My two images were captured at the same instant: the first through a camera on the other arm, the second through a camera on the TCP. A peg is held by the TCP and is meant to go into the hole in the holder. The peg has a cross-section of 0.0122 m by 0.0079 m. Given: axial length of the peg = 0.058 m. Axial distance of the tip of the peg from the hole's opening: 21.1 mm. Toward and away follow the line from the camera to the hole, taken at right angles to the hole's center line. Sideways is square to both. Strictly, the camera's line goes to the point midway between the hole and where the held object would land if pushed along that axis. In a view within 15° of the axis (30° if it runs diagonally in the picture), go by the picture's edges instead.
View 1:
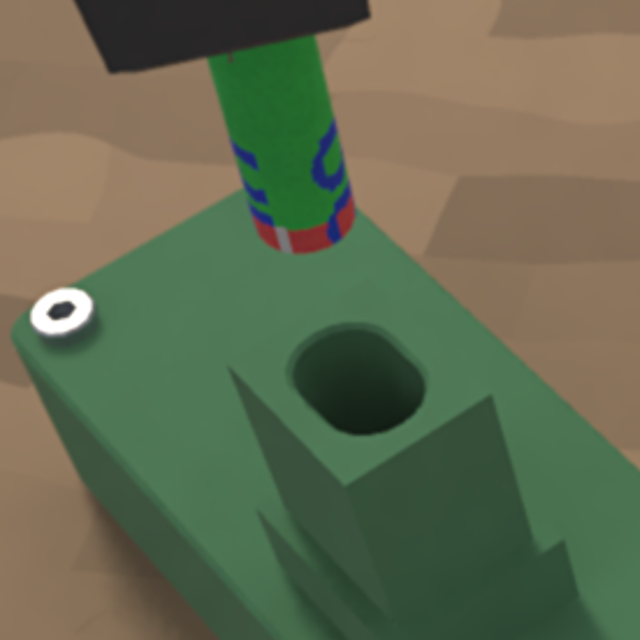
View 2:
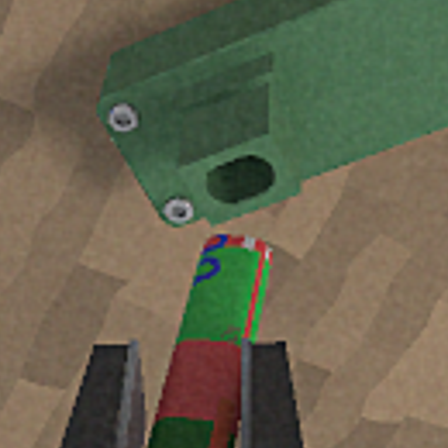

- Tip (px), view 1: (301, 196)
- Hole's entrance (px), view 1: (357, 378)
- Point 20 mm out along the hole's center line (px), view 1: (298, 209)
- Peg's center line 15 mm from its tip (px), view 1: (267, 66)
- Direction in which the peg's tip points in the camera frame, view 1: [-0.05, 0.55, 0.84]
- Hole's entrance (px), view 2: (239, 181)
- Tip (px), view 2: (237, 251)
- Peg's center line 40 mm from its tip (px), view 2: (193, 437)
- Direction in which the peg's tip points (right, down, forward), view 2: [0.15, -0.54, 0.83]
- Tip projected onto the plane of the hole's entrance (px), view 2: (239, 183)
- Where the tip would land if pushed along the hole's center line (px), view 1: (362, 376)

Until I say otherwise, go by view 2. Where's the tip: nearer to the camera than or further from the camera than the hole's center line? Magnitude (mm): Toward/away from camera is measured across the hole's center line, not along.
Further, 0.5 mm

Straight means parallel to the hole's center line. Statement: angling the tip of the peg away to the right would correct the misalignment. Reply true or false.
false

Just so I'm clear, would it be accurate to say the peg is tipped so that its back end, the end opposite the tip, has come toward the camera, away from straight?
No

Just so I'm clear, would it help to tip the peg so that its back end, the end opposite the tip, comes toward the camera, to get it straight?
Yes

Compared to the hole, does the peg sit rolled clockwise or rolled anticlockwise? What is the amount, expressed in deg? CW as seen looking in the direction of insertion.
Clockwise, 24°

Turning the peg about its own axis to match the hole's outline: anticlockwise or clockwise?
Anticlockwise

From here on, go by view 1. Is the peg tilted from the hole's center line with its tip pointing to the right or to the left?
Left

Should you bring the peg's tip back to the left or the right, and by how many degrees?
The right, 3°
